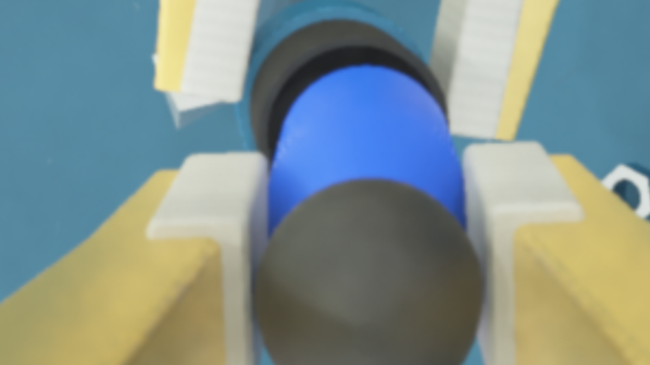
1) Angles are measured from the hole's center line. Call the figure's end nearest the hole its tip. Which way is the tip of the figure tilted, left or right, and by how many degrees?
Right, 8 degrees

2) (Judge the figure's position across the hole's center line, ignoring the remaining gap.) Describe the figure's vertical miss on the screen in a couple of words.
Too far down

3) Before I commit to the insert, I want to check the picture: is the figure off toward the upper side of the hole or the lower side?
It's off toward the lower side in the picture.

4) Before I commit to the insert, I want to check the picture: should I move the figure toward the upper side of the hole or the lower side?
Move it toward the upper side in the picture.
